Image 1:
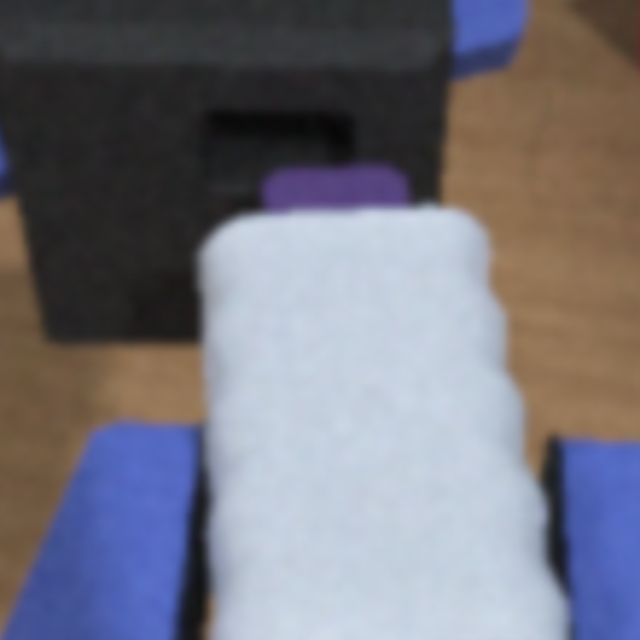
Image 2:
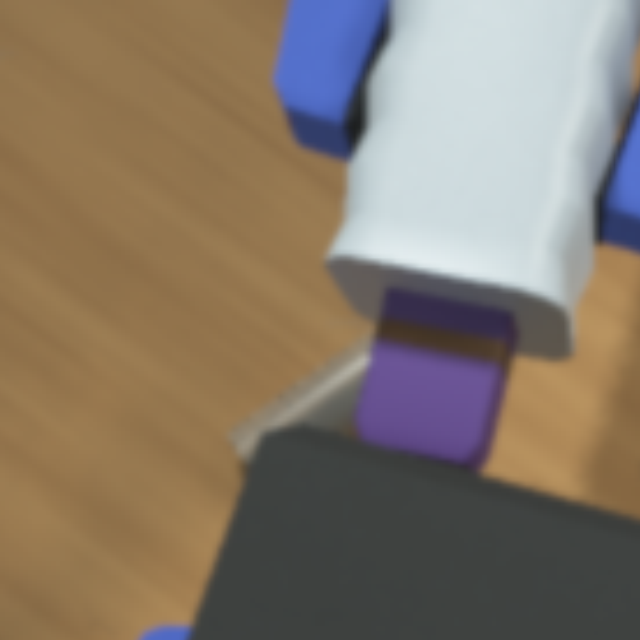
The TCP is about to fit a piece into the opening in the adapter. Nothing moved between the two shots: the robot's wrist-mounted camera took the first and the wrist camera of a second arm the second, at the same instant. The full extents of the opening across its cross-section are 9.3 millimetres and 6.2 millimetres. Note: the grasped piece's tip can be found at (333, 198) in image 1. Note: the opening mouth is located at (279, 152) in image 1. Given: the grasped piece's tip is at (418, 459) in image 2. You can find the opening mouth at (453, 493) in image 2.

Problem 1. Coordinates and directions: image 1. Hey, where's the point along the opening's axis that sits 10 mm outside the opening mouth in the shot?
(276, 273)

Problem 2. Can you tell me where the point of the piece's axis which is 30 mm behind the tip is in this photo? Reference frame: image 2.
(520, 34)

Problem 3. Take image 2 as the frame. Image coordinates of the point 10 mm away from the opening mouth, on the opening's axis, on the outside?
(500, 351)

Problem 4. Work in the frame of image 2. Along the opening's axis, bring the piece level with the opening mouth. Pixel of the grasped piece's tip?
(409, 487)

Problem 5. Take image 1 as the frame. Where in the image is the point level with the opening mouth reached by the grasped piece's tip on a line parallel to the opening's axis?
(333, 175)

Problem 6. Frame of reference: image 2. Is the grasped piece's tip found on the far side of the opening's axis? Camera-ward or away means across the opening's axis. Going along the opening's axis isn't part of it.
yes

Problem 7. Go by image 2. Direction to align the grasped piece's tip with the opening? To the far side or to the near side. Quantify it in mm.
near side, 2.6 mm

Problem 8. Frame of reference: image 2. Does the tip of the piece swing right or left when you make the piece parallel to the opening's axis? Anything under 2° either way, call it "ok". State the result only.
left

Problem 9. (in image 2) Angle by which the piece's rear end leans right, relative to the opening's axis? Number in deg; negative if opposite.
-5

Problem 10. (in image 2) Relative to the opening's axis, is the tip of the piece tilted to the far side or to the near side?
far side

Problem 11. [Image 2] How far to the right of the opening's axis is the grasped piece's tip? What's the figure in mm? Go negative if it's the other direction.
-2.8

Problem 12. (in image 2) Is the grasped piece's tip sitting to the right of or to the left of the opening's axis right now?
left

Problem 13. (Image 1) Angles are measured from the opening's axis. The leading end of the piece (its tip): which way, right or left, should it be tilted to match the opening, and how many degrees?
Right, 4°
